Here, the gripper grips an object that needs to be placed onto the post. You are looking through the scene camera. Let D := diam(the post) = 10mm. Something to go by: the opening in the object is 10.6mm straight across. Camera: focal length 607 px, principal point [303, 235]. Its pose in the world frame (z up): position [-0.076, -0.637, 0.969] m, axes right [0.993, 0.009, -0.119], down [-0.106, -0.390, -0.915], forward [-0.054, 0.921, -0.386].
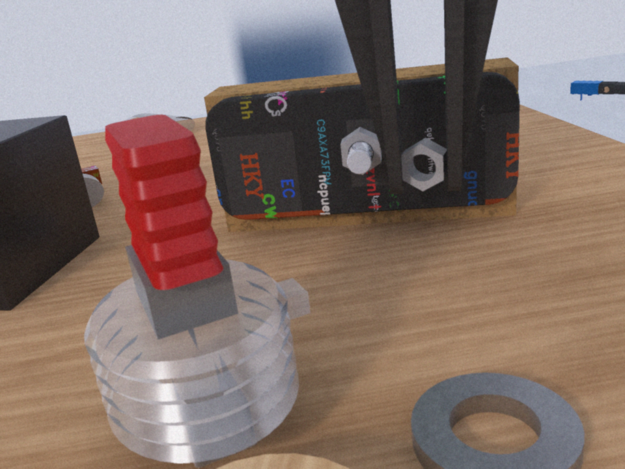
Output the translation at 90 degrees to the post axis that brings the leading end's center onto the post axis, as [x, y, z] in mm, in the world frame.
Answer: [-25.9, 3.4, 0.7]
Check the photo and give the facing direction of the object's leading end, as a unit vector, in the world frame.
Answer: [0.39, 0.92, 0.01]
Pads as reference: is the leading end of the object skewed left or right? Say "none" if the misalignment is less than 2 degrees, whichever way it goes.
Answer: Right
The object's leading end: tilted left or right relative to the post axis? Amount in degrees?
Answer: 15.4 degrees right
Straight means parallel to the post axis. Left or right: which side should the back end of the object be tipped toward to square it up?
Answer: Right
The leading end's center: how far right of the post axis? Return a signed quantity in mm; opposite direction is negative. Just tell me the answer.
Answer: 26
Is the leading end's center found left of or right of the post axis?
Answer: Right
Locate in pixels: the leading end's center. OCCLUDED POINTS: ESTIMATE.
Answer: [426, 160]
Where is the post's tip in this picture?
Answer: [359, 162]
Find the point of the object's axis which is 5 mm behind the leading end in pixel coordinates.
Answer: [423, 165]
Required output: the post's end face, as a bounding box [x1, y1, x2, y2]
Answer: [347, 150, 371, 174]
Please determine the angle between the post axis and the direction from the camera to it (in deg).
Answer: 17.0
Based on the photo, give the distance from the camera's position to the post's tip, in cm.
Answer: 24.2 cm
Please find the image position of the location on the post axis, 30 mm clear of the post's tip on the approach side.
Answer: [354, 187]
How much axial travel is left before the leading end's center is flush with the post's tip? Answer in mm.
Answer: 2 mm
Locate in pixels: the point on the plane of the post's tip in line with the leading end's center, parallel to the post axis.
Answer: [426, 159]
